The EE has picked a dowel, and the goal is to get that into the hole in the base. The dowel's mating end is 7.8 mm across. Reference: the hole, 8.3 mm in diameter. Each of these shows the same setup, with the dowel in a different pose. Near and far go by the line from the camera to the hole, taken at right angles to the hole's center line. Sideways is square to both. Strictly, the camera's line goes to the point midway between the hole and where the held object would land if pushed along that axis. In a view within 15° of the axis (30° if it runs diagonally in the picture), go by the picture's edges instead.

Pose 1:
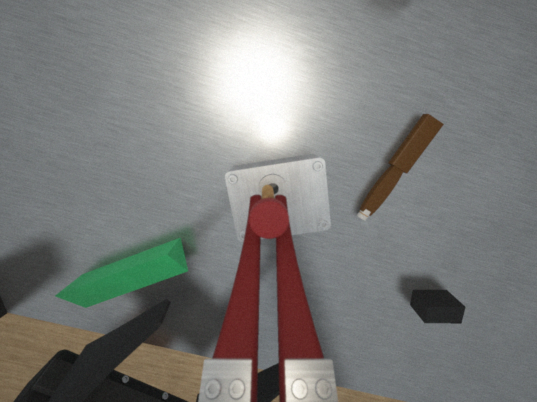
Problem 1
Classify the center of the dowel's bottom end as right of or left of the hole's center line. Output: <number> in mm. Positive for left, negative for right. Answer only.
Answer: 4
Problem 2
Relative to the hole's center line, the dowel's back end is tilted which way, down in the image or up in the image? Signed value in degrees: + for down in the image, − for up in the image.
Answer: 0
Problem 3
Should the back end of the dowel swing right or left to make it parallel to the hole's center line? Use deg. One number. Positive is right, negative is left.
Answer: -1

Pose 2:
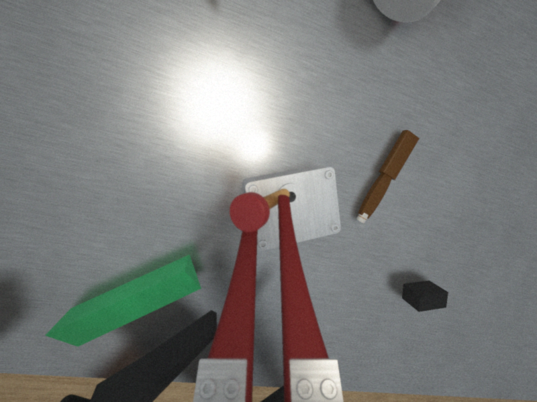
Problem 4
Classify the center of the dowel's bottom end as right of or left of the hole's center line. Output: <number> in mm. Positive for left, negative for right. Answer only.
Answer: 9
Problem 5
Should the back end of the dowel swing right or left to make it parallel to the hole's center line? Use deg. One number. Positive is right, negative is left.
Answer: 33

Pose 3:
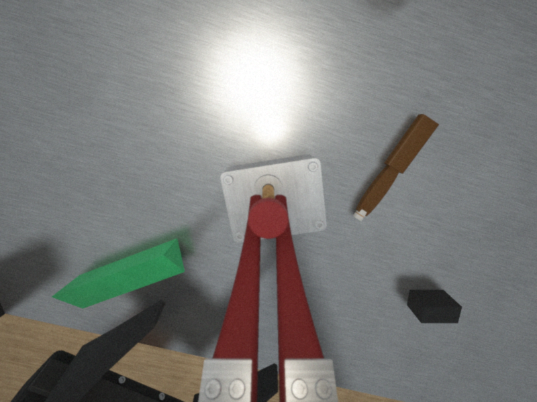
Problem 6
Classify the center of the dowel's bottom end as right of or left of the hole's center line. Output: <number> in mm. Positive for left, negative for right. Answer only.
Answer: 0
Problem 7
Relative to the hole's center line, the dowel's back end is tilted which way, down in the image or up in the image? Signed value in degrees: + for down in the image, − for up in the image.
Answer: 0
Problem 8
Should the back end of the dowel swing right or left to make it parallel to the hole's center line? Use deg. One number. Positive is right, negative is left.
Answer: 0

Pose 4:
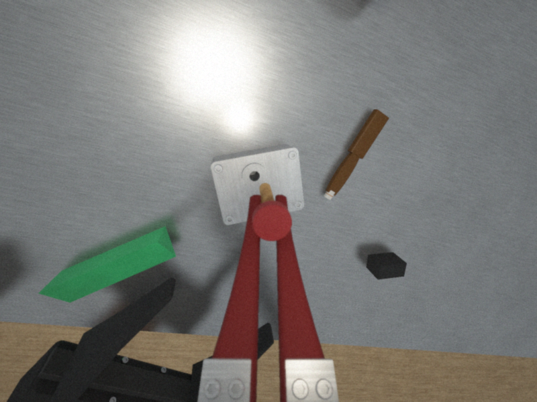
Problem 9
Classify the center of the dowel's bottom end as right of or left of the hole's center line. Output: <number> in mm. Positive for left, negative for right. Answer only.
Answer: -2
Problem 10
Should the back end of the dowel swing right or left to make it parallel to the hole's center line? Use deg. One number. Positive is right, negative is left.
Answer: 5

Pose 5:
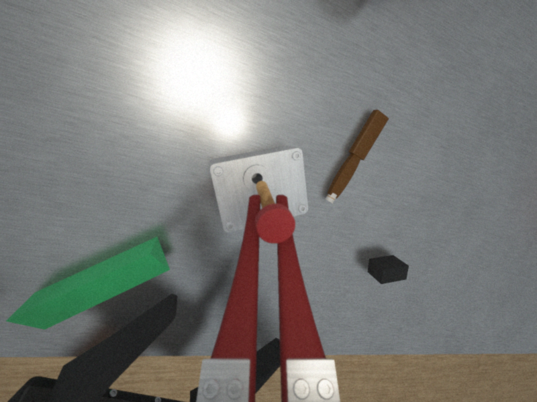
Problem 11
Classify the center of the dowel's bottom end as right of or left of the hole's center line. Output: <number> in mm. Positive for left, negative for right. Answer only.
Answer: 0
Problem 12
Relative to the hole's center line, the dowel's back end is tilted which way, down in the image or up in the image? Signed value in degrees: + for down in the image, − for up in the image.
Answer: 6
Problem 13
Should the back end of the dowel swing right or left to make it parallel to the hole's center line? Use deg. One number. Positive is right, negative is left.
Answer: 6

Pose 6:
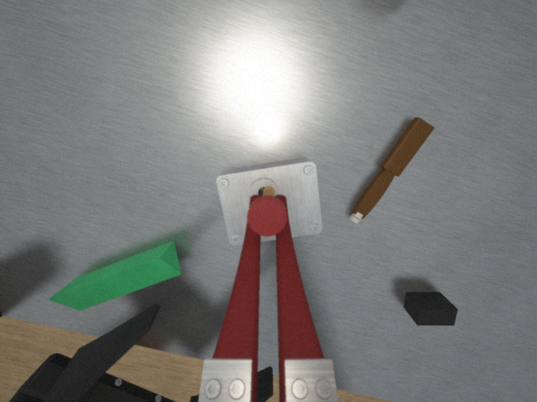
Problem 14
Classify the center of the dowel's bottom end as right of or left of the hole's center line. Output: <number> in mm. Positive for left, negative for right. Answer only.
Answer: -4
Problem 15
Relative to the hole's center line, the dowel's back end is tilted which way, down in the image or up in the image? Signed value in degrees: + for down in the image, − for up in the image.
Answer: -3
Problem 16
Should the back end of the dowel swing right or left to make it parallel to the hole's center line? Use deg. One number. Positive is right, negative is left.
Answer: 1

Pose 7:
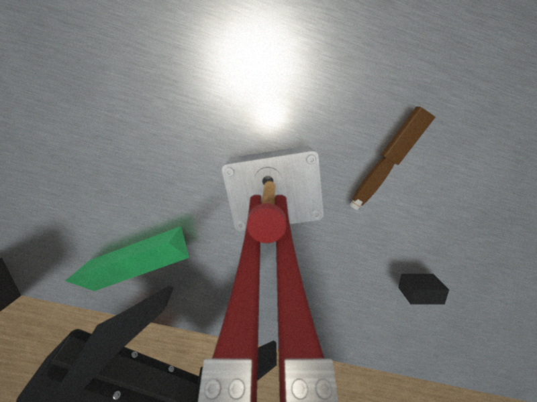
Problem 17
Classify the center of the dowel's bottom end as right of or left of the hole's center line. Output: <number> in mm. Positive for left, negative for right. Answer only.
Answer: -1
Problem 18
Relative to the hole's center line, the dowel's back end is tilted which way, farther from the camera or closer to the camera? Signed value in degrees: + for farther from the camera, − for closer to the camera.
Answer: 1
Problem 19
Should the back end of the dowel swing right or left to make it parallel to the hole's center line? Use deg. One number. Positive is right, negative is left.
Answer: 2
